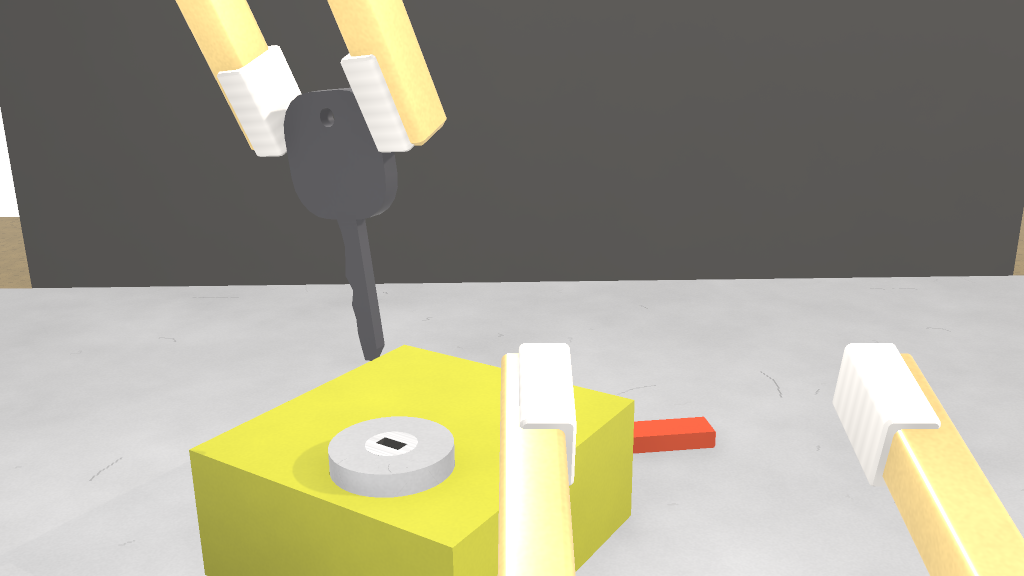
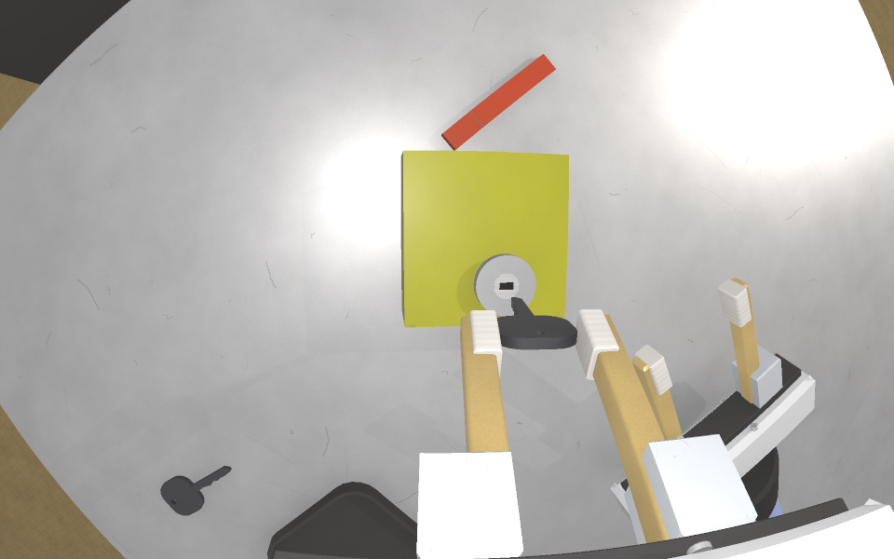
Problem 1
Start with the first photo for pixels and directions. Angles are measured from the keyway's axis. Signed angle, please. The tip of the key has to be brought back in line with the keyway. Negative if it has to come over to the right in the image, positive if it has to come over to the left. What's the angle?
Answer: 5°
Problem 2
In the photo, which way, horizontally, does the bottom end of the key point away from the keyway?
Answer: Right
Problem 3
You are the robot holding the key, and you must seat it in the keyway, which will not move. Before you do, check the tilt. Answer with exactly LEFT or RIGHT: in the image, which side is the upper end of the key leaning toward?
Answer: LEFT
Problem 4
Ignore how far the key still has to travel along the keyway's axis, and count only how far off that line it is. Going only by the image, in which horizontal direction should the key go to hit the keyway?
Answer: Rightward
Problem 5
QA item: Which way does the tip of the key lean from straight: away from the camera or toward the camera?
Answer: The tip leans 3° toward the camera.
